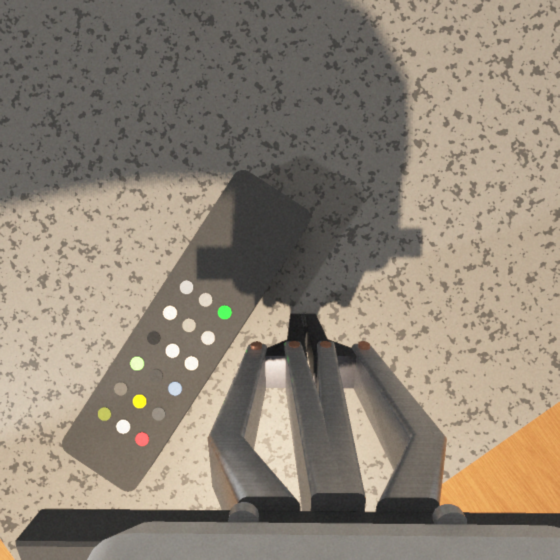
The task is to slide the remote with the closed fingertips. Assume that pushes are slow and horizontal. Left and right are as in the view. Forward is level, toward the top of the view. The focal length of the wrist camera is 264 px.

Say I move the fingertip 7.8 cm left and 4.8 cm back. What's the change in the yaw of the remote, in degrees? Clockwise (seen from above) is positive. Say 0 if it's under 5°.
11

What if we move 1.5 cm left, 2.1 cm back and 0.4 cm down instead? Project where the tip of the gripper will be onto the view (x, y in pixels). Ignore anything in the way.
(275, 362)

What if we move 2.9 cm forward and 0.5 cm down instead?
(301, 274)

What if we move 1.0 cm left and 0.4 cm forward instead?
(284, 318)
